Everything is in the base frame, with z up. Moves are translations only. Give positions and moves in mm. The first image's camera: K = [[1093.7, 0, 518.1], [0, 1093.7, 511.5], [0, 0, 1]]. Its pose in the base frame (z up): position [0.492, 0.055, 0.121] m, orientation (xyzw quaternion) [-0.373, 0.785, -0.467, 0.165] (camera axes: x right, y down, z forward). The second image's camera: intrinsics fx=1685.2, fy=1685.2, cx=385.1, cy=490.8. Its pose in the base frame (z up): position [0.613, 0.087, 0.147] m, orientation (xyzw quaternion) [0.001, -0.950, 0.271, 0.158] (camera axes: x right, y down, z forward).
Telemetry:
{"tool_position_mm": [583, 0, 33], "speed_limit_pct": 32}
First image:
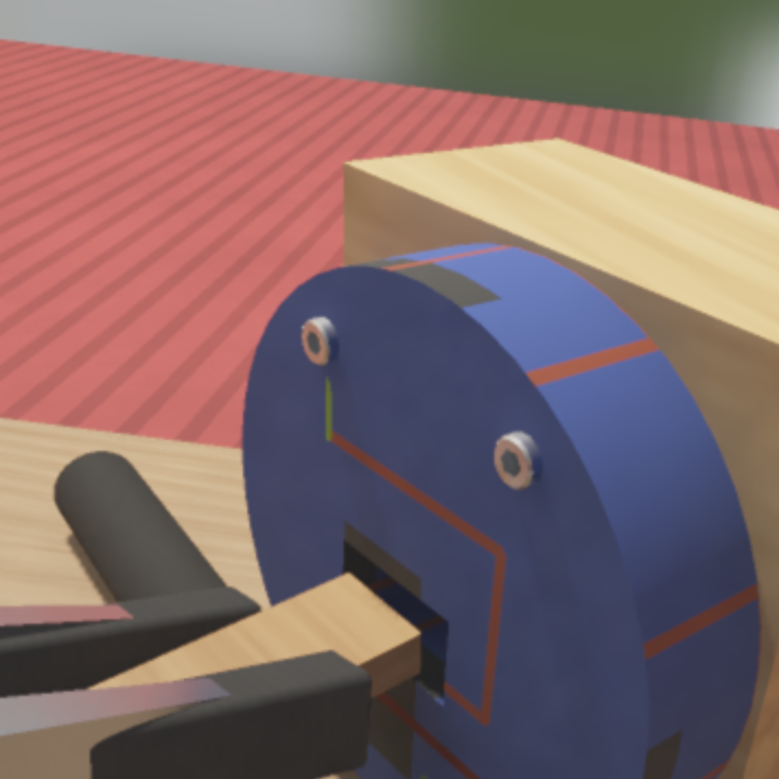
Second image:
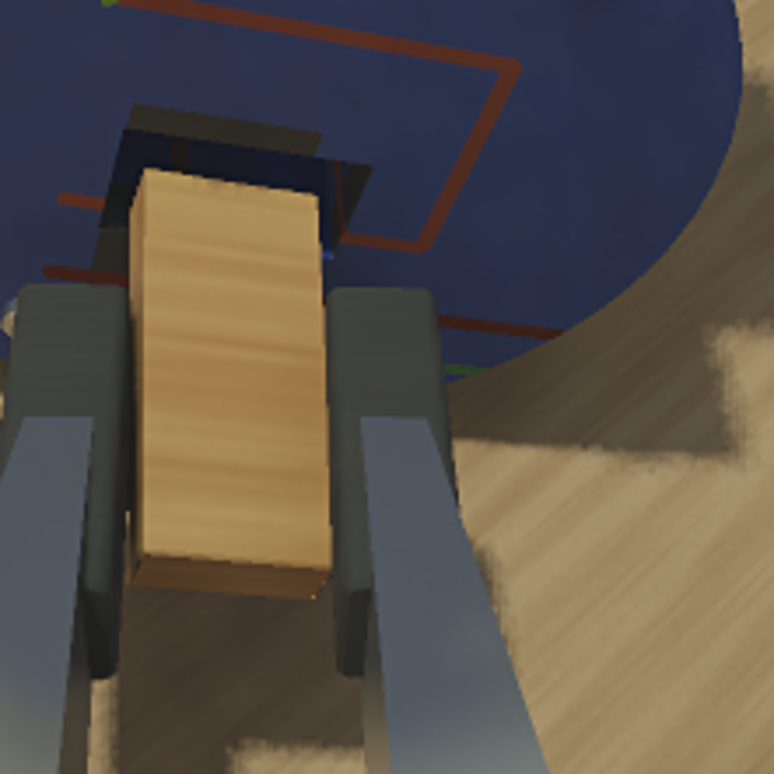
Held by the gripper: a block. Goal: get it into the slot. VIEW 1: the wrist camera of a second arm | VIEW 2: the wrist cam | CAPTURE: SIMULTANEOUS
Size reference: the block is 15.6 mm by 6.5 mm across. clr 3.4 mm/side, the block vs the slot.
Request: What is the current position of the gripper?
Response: [583, 0, 33]
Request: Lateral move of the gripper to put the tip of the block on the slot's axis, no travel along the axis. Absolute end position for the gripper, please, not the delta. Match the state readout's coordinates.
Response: [582, 0, 33]
